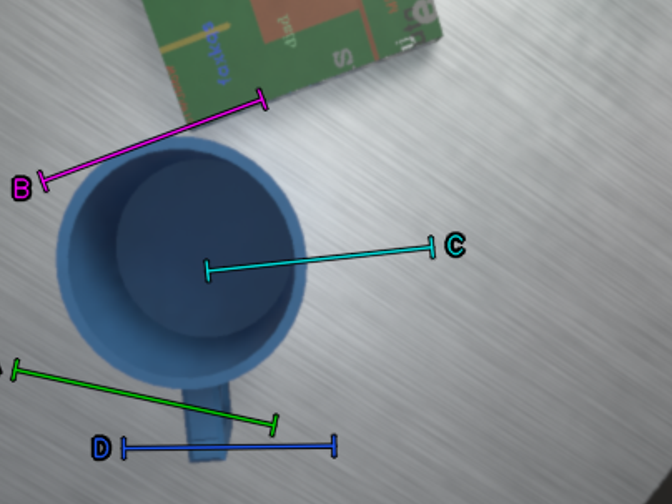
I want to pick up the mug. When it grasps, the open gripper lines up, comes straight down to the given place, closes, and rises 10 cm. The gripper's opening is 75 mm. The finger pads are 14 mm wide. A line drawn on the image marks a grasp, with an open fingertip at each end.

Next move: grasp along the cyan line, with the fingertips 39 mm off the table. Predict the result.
It's held firmly, and lifts cleanly.
